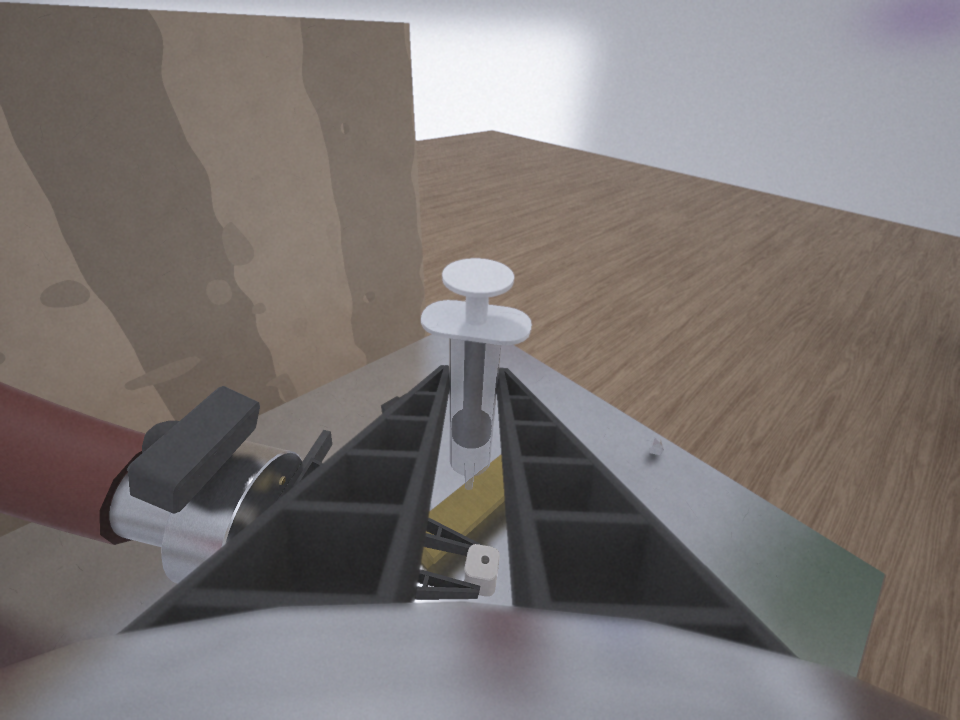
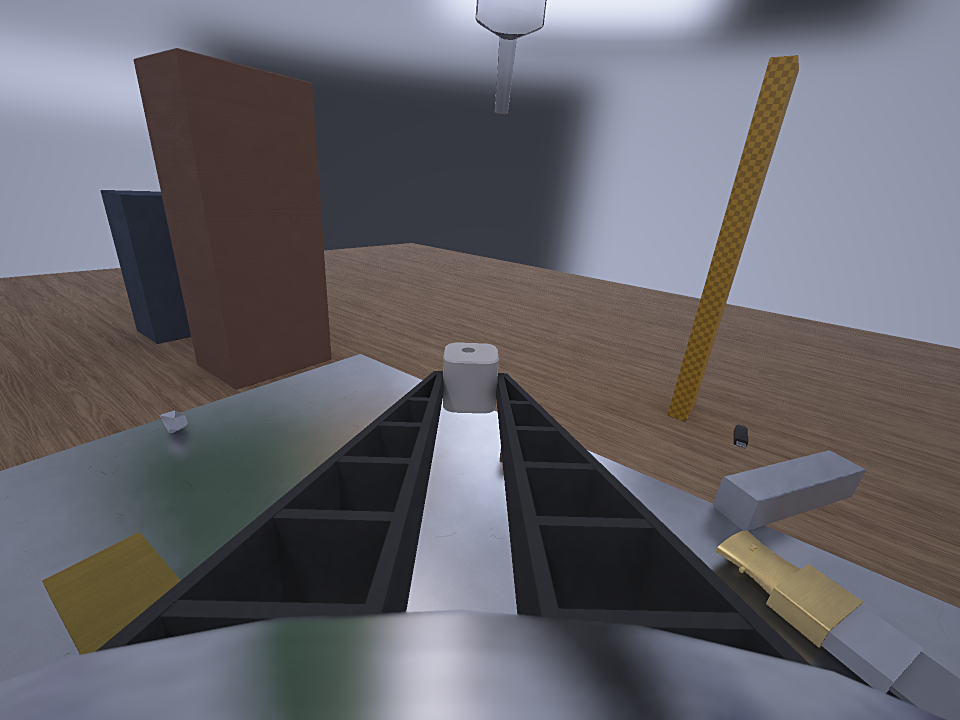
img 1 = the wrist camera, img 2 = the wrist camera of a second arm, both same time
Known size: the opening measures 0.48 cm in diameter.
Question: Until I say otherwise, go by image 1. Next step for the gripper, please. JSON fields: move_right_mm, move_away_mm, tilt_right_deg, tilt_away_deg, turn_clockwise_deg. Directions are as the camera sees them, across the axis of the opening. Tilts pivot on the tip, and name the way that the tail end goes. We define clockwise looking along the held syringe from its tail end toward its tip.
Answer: {"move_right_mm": 10.0, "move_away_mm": 5.3, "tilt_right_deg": -1, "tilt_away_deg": 3, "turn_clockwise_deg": 0}
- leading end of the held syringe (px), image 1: [468, 486]
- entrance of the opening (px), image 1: [485, 559]
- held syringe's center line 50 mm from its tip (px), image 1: [472, 405]
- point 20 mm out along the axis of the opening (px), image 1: [486, 539]
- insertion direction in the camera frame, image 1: [-0.04, 0.80, 0.59]
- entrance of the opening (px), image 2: [468, 350]
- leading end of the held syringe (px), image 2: [501, 112]
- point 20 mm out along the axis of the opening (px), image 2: [470, 293]
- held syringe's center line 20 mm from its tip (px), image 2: [510, 17]
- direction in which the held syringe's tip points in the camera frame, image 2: [-0.09, 0.92, 0.38]
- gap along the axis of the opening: 70.2 mm
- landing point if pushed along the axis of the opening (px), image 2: [487, 361]
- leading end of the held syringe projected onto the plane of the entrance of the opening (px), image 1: [466, 568]
